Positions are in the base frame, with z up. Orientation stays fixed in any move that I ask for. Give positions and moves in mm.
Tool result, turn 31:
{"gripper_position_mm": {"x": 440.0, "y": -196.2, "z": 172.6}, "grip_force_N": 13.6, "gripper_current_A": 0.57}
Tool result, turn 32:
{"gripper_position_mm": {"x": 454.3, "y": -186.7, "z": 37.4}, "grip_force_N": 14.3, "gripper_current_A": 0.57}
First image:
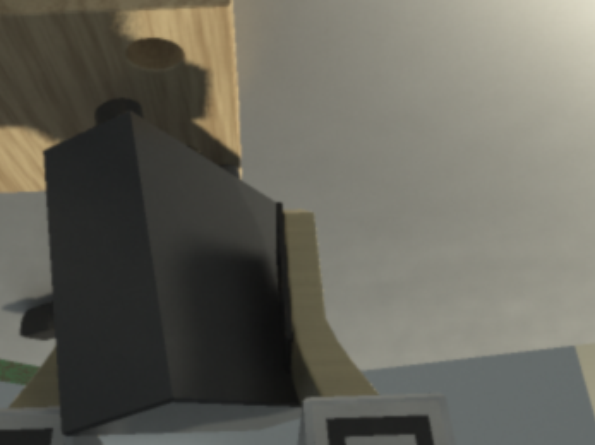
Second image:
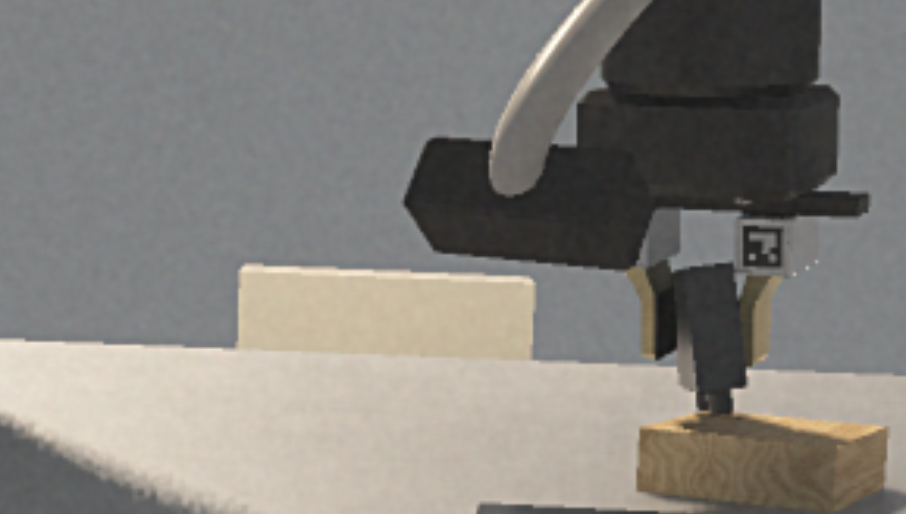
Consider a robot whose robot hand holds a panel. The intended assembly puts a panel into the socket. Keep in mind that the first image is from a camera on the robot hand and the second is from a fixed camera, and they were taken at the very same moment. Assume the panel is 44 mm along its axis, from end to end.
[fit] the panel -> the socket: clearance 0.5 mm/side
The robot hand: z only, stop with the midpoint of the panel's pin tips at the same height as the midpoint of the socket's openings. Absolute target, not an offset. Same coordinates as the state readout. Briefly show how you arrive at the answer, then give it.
Now at {"x": 454.3, "y": -186.7, "z": 37.4}
Move by {"x": 0.0, "y": 0.0, "z": -2.5}
x: 454.3 + 0.0 = 454.3
y: -186.7 + 0.0 = -186.7
z: 37.4 - 2.5 = 34.9
Final answer: {"x": 454.3, "y": -186.7, "z": 34.9}

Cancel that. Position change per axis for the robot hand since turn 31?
{"x": 14.3, "y": 9.5, "z": -135.2}

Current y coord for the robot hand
-186.7 mm
